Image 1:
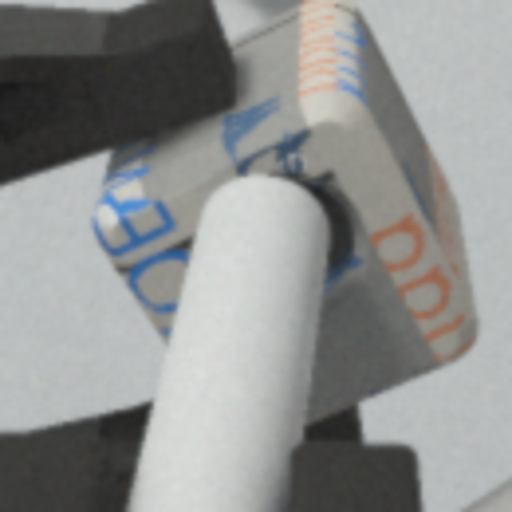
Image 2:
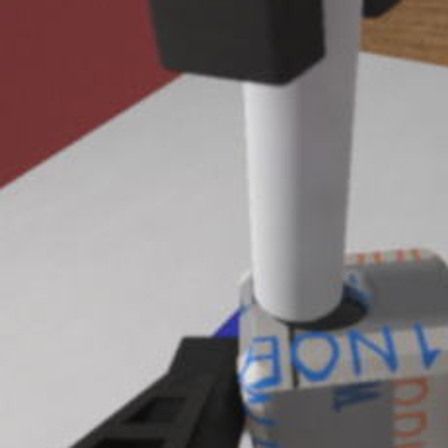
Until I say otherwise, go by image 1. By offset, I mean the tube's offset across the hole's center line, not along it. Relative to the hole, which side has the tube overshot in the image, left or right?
Left

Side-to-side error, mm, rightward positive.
-2 mm

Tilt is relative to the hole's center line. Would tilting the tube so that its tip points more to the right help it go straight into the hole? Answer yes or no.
no

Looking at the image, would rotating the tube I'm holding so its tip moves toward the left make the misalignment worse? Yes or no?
No

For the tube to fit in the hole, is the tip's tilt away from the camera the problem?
No

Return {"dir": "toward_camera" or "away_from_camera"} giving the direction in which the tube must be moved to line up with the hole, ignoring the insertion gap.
{"dir": "away_from_camera"}

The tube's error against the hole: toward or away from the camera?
Toward
